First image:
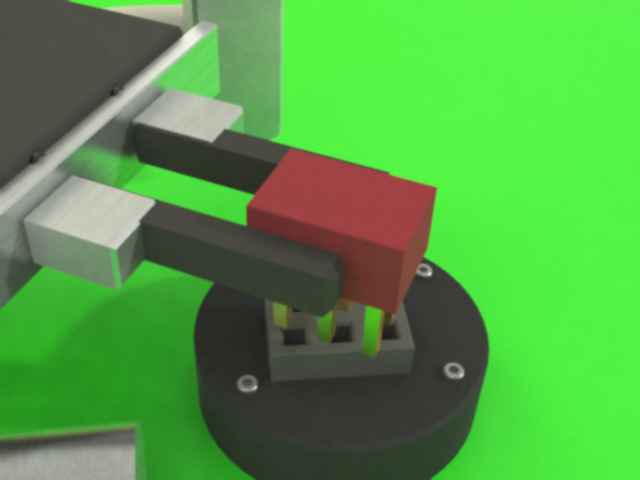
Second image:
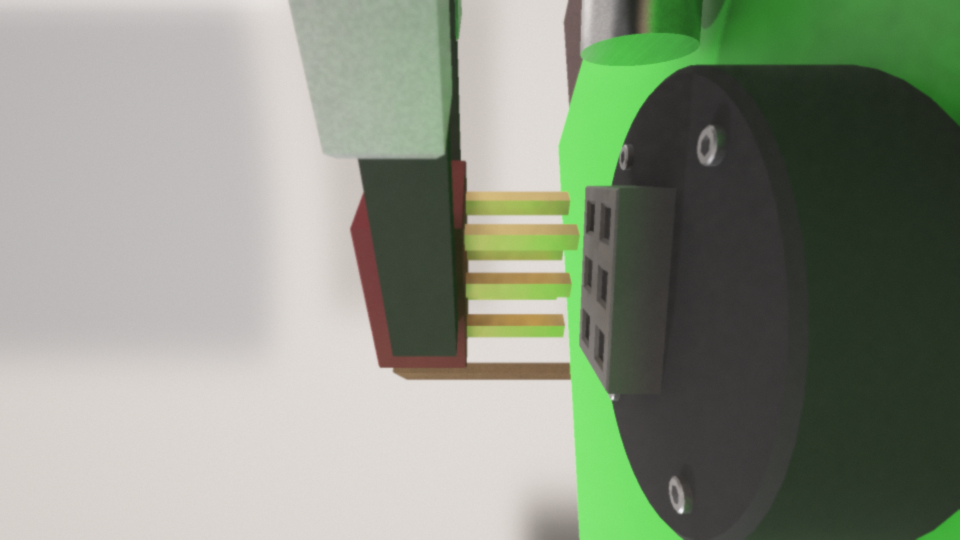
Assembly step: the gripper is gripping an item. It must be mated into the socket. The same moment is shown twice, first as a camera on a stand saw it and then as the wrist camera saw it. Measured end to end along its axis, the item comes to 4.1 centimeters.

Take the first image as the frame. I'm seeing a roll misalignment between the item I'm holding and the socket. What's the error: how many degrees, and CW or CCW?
29° CW
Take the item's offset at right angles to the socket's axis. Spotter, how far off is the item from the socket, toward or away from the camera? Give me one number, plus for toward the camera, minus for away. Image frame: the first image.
+6.4 mm
